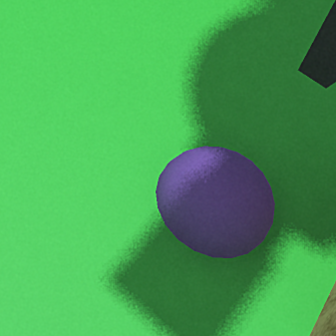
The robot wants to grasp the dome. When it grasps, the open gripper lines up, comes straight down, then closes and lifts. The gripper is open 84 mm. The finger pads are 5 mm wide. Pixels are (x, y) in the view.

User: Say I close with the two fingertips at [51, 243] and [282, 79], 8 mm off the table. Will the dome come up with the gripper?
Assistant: No
